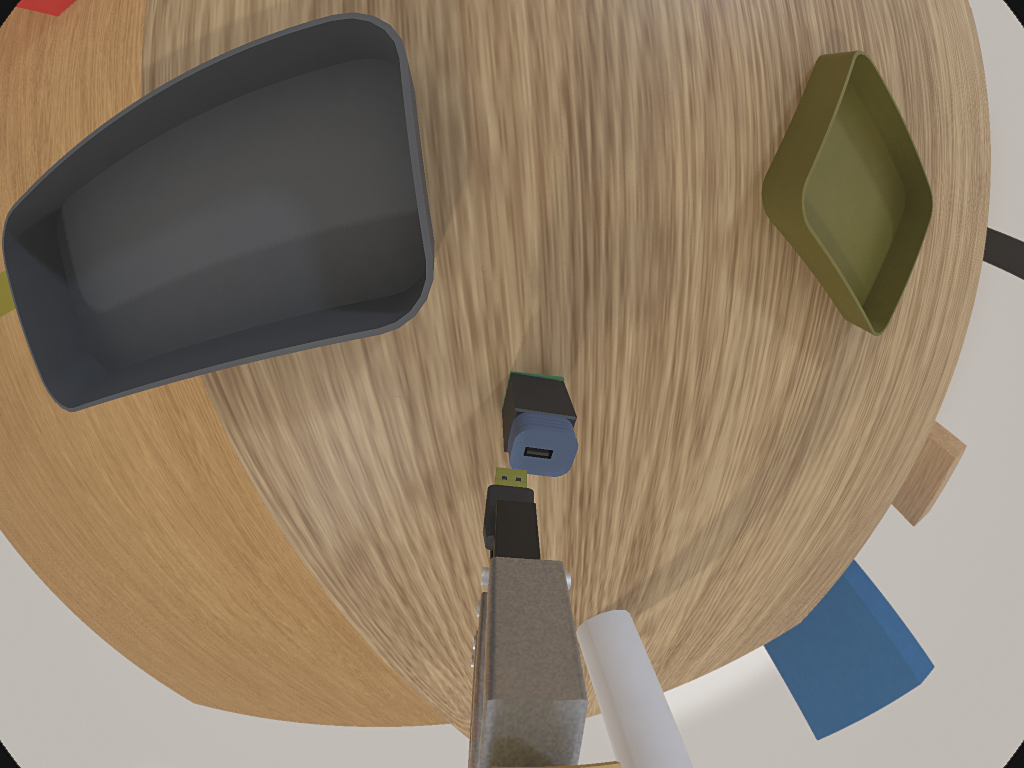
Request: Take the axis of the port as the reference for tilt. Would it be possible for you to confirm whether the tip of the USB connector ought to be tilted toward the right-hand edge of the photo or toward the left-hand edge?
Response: It ought to be tilted toward the left-hand edge.
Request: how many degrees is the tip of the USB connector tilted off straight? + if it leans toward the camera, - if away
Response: +4°
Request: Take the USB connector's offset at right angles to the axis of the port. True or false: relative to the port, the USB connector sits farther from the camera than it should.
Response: False
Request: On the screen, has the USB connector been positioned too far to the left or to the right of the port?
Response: It has been positioned too far to the left.
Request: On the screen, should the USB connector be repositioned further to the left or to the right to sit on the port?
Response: It should be repositioned further to the right.
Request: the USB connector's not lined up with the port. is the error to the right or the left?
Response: to the left
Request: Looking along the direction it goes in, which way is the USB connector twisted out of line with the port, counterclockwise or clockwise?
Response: It's twisted 4° counterclockwise out of line.
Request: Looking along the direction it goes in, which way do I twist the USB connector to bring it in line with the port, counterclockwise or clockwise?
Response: Twist it 4° clockwise.
